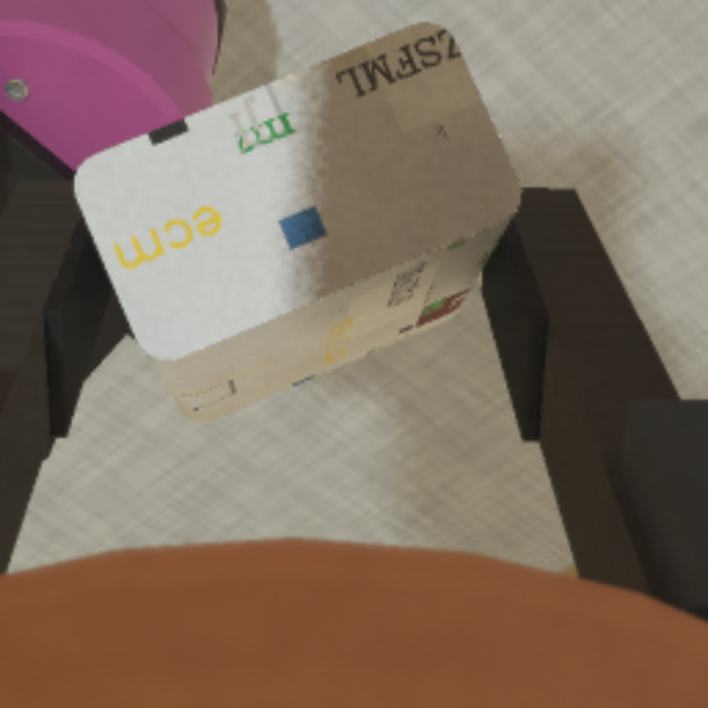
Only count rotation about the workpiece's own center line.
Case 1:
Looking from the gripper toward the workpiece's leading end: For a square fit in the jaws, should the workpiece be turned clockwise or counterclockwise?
clockwise

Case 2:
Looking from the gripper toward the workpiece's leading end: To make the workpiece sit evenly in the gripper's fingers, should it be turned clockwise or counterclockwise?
clockwise

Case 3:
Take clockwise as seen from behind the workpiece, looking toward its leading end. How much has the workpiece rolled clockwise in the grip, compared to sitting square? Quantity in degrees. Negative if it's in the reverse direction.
-23.9

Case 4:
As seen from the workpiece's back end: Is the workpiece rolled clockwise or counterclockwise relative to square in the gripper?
counterclockwise
